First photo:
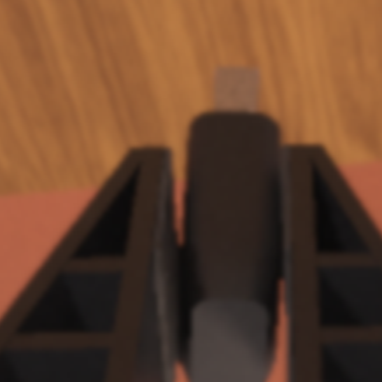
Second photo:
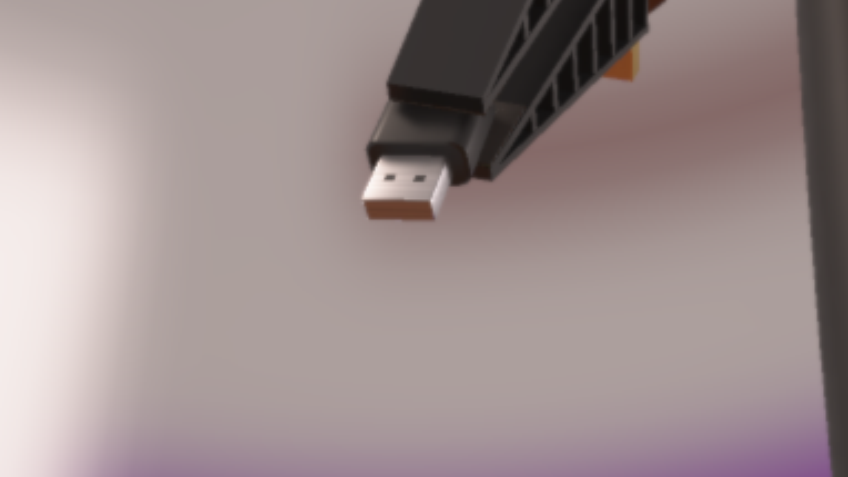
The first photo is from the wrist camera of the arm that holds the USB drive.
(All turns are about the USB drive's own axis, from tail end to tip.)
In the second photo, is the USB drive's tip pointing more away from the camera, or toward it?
Toward
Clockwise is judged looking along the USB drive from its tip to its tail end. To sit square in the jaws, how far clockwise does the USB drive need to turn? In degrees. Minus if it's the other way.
+4
